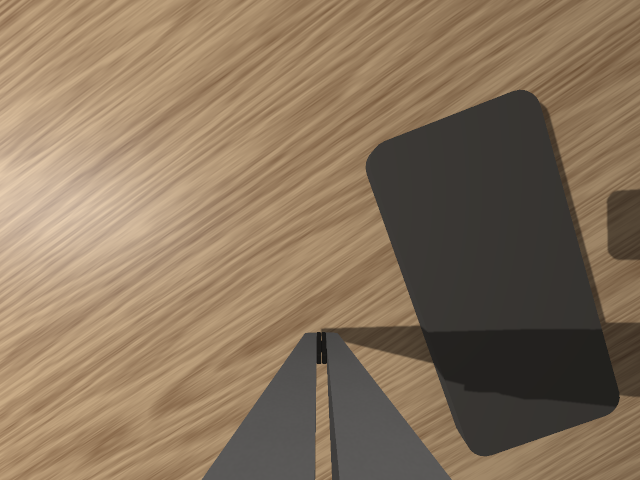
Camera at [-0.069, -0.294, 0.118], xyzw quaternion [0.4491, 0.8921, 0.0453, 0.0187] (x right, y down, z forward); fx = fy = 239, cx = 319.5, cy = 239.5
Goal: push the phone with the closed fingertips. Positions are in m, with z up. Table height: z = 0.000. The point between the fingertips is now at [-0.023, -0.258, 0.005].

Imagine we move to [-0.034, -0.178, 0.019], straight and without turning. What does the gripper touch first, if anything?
Nothing

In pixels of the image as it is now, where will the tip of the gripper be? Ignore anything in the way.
[479, 433]

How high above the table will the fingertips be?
0.019 m

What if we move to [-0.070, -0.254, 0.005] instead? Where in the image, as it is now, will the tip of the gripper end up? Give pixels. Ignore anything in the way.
[387, 266]

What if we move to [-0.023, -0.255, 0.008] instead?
[326, 342]

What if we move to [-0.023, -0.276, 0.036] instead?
[283, 350]
